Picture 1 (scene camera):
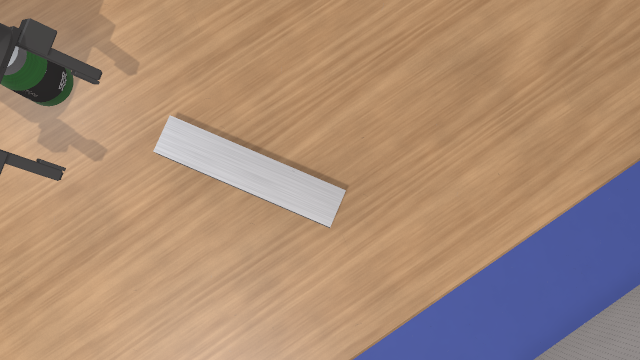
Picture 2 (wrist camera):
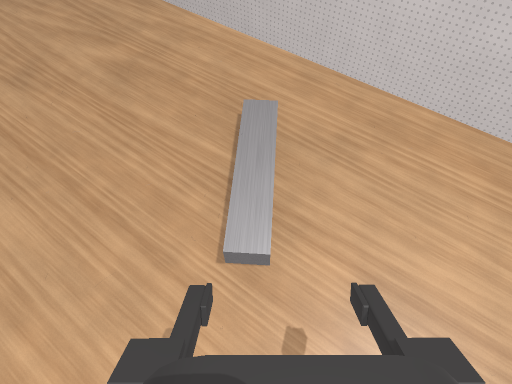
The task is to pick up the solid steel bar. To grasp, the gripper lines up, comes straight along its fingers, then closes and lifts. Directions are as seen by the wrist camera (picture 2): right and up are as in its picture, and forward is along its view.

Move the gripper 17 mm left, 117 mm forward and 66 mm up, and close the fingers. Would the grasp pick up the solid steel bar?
Yes.

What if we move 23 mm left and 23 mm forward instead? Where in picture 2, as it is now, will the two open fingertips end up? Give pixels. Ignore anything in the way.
[174, 278] and [293, 277]

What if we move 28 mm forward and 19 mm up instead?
[219, 240] and [335, 239]

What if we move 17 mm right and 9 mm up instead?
[251, 270] and [388, 270]

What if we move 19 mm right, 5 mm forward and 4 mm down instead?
[254, 296] and [387, 296]

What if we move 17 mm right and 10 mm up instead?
[251, 270] and [388, 269]
